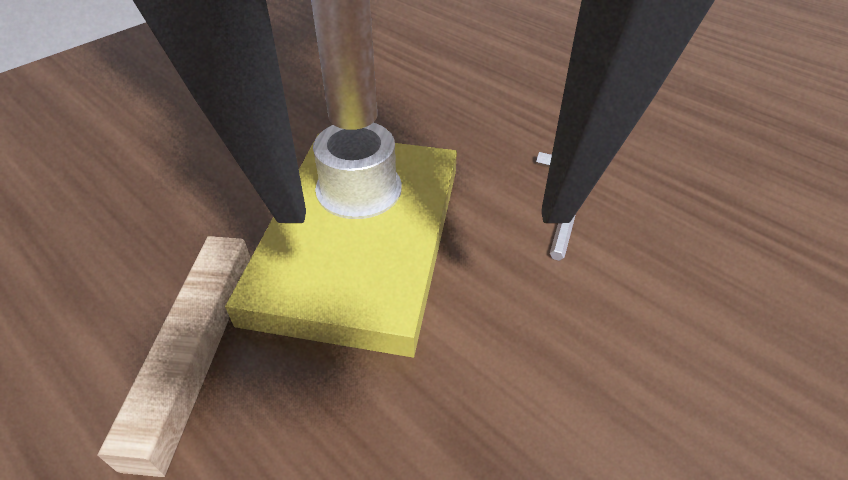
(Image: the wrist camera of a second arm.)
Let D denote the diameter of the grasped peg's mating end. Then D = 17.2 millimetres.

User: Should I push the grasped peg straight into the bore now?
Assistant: Yes. It's lined up and straight, so guide it straight in.
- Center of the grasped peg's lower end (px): (353, 115)
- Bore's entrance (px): (354, 143)
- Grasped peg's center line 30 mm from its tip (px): (344, 32)
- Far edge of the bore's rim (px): (352, 127)
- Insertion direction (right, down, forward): [-0.01, 0.68, 0.74]
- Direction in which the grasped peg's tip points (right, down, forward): [-0.01, 0.67, 0.74]
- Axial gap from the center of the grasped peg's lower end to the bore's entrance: 11.5 mm
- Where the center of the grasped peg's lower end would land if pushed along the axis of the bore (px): (355, 141)
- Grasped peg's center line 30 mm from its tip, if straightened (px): (344, 32)
